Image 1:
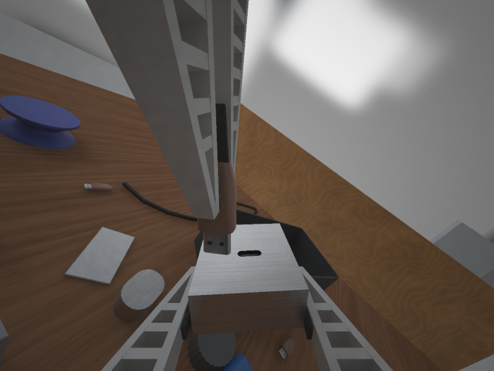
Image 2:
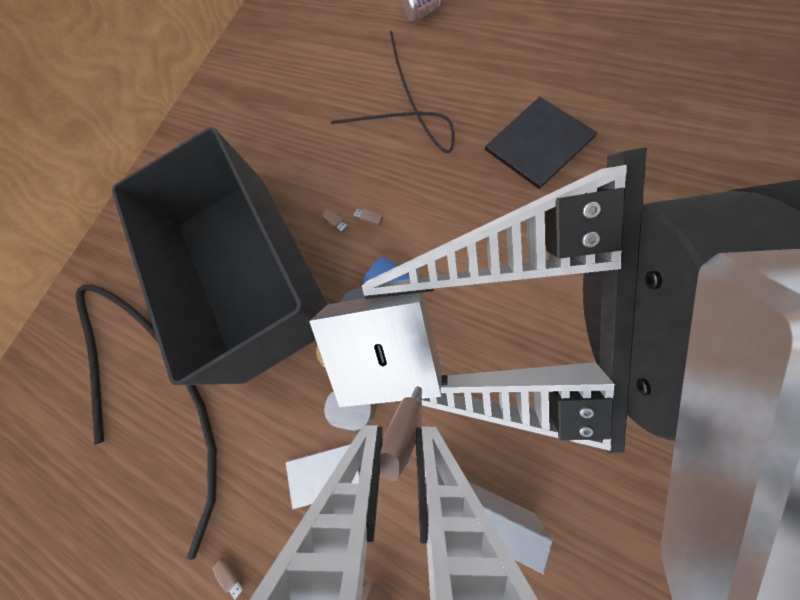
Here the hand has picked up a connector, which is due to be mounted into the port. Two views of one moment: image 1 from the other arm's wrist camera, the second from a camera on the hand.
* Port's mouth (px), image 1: (249, 253)
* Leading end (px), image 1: (217, 252)
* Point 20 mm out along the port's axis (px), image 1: (249, 204)
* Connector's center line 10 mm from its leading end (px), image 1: (216, 219)
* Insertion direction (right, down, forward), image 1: [0.00, 0.95, 0.32]
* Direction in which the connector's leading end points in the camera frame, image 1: [-0.02, 0.99, 0.16]
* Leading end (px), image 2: (418, 397)
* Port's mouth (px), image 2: (380, 355)
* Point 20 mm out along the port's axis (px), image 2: (365, 391)
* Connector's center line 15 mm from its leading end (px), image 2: (403, 432)
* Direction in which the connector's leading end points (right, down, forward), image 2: [0.31, -0.33, 0.89]
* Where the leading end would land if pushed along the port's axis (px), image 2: (421, 377)
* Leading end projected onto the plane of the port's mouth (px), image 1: (218, 279)
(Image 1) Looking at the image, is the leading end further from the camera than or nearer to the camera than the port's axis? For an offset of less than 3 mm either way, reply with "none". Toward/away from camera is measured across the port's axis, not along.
Nearer
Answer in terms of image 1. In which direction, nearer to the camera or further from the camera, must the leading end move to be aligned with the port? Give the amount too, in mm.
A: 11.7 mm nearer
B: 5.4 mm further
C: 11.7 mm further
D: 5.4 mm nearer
C
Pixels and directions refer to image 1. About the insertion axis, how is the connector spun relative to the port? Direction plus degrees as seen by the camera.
CW 14°
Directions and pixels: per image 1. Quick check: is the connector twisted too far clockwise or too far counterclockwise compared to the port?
clockwise
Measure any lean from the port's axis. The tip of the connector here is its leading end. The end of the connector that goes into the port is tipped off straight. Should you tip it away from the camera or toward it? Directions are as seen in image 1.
away
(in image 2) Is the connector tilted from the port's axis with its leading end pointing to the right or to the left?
Right
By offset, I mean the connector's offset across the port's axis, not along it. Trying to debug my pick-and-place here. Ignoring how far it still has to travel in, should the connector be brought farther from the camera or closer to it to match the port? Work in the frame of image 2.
Closer
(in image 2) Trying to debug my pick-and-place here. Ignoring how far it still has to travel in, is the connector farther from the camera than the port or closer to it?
Farther
